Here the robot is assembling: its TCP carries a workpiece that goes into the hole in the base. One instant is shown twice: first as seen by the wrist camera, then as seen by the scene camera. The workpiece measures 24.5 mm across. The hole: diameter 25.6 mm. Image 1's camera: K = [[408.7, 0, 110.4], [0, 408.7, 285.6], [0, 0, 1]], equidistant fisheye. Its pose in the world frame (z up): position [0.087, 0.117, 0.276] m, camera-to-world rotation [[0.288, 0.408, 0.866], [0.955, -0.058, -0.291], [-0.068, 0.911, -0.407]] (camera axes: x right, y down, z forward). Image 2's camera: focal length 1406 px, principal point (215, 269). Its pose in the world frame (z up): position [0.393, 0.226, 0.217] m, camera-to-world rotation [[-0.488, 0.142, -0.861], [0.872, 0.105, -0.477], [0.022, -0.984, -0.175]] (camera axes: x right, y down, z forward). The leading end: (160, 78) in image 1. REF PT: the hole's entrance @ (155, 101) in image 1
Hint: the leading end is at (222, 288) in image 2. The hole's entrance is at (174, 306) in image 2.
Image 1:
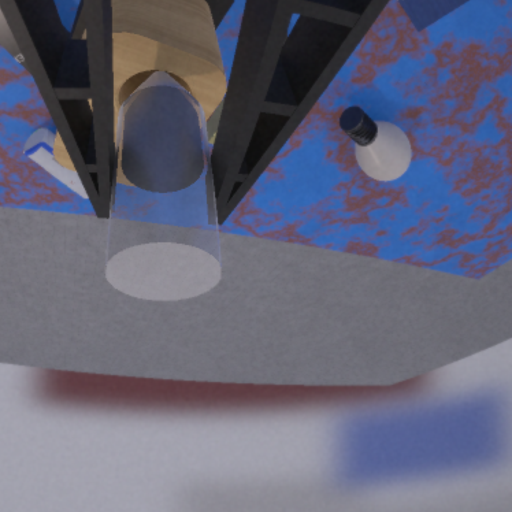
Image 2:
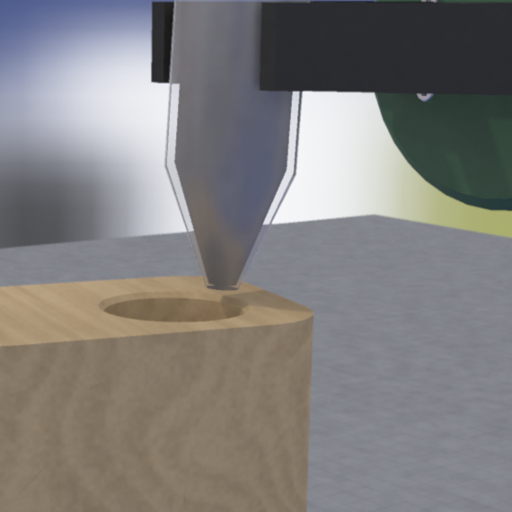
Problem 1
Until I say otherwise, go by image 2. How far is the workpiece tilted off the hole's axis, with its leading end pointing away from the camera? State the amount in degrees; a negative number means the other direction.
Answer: -2.3
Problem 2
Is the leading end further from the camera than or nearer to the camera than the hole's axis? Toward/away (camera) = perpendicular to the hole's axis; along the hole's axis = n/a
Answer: Further
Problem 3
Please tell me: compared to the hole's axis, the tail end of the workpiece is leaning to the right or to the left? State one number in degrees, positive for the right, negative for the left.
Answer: 2.6
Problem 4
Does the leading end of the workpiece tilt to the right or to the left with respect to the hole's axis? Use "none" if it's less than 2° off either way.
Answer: Left
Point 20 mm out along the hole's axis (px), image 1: (155, 141)
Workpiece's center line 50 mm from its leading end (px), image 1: (163, 195)
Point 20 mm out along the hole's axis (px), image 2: (176, 196)
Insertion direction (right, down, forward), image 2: [-0.02, 0.98, 0.18]
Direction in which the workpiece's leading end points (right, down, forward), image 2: [-0.07, 0.99, 0.14]
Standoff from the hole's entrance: 2 mm
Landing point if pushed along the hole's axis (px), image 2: (221, 298)
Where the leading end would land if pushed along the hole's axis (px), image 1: (160, 74)
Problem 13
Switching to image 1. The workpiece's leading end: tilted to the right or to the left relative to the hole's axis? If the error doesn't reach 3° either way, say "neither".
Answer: neither
